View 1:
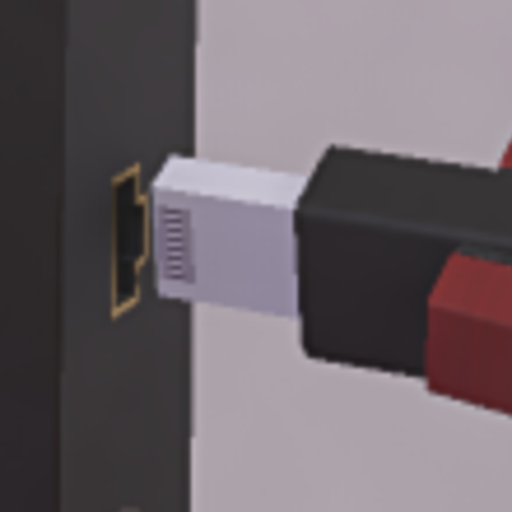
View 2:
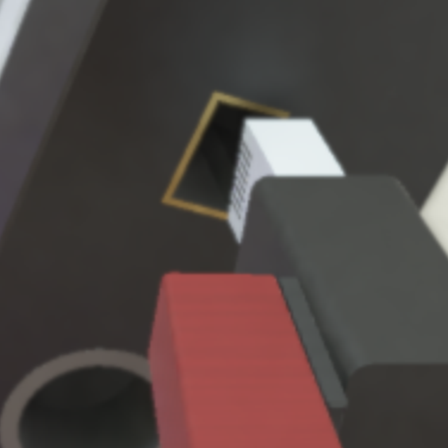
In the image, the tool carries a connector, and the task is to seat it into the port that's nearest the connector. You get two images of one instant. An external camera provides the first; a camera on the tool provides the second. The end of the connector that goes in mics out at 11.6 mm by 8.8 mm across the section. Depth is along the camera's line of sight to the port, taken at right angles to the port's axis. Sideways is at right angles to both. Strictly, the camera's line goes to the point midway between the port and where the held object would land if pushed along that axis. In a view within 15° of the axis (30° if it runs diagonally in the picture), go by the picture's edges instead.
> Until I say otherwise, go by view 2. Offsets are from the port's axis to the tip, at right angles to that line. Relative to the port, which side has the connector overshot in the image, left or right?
Right
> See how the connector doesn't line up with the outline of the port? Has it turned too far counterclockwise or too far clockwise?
counterclockwise
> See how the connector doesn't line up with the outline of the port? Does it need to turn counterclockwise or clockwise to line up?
clockwise
